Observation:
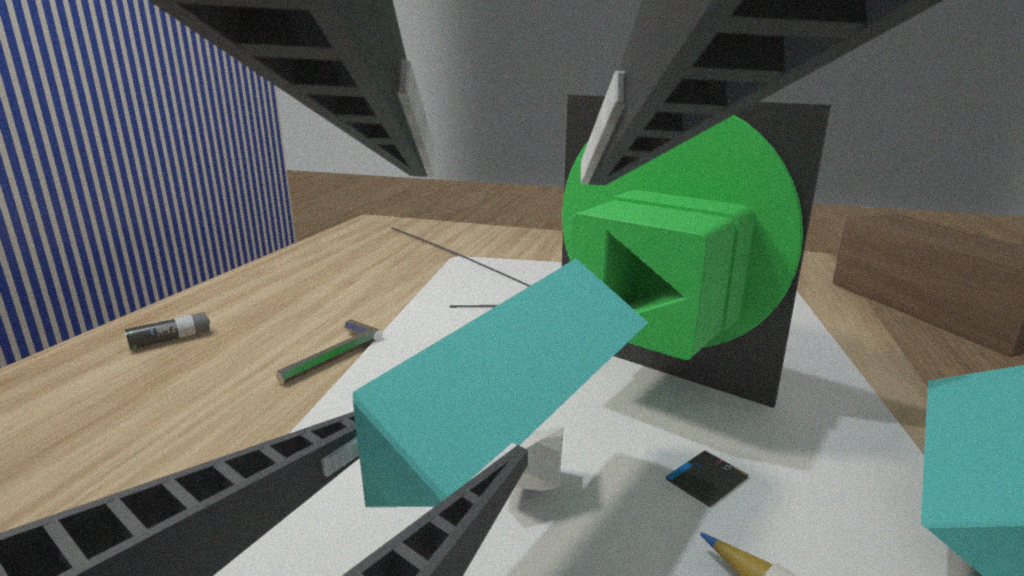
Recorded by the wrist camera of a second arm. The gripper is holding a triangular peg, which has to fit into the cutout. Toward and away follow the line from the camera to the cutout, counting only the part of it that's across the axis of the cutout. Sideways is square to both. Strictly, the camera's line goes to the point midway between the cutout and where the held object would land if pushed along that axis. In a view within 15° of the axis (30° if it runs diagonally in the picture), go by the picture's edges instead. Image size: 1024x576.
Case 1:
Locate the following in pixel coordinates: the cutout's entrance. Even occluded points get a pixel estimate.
(629, 284)

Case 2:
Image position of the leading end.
(598, 307)

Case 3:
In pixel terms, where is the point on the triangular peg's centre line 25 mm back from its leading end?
(571, 327)

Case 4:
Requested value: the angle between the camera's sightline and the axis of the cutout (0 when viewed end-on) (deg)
32

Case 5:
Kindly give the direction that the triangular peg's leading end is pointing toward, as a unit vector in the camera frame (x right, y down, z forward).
[0.56, -0.32, 0.76]

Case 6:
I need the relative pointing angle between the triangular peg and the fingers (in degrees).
3

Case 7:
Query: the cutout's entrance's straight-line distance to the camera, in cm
29.7 cm

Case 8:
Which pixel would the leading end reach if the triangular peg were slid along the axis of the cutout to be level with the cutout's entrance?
(629, 288)

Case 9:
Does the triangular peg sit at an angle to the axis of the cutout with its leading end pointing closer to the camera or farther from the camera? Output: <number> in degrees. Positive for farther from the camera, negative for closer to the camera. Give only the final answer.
1

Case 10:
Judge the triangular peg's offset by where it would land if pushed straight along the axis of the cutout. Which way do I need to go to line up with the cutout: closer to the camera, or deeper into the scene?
Closer to the camera.

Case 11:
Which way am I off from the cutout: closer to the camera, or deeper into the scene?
Deeper into the scene.

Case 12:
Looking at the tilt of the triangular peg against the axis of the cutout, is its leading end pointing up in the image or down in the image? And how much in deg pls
4° up

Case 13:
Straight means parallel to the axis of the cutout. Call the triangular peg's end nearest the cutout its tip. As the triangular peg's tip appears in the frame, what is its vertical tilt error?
Tip tilted up
